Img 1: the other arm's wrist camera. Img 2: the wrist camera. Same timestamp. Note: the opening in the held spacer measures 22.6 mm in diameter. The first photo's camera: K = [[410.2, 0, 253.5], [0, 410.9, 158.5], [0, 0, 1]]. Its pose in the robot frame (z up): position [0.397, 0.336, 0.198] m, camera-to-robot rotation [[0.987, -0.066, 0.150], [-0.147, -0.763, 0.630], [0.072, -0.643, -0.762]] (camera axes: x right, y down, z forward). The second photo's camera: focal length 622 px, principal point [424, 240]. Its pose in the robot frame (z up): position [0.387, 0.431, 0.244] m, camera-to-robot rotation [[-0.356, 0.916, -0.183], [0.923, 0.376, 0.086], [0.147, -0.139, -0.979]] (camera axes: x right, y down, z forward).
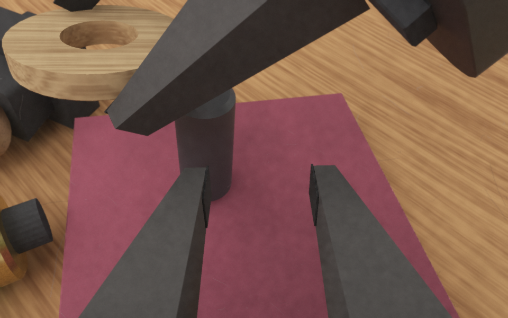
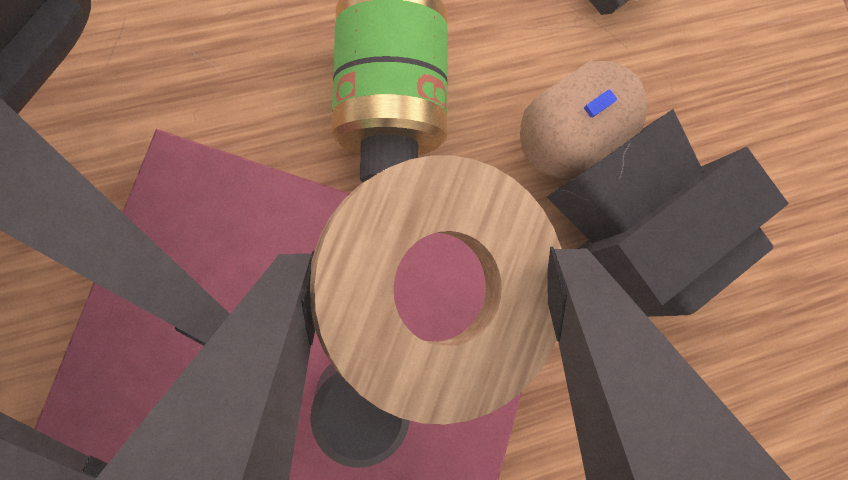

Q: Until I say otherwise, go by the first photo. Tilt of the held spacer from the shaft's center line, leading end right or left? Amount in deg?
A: Left, 3°

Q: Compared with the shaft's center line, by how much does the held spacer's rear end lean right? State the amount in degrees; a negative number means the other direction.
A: +3

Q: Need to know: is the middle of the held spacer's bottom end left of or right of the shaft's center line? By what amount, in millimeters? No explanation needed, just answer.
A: Left, 31 mm

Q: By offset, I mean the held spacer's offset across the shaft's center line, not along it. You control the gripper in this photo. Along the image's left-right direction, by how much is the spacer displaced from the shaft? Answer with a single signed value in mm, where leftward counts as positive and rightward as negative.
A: +31 mm

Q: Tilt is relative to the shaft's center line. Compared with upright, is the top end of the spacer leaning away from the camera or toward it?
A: away

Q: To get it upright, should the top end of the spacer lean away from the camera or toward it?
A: toward
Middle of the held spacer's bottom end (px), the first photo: [103, 58]
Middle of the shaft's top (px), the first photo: [204, 92]
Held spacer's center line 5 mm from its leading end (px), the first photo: [101, 43]
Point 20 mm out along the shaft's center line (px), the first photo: [202, 42]
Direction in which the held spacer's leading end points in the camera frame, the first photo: [-0.08, 0.78, 0.62]
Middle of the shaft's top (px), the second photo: [361, 417]
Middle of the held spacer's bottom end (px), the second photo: [435, 287]
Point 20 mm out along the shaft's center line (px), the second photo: [366, 432]
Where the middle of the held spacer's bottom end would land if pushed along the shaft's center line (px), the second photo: [426, 290]
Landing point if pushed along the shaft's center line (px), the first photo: [111, 89]

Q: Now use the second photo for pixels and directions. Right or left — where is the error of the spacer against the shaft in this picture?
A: Right

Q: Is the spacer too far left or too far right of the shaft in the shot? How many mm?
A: Right, 14 mm

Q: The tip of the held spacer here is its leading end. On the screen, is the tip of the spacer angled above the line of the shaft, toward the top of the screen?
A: Yes
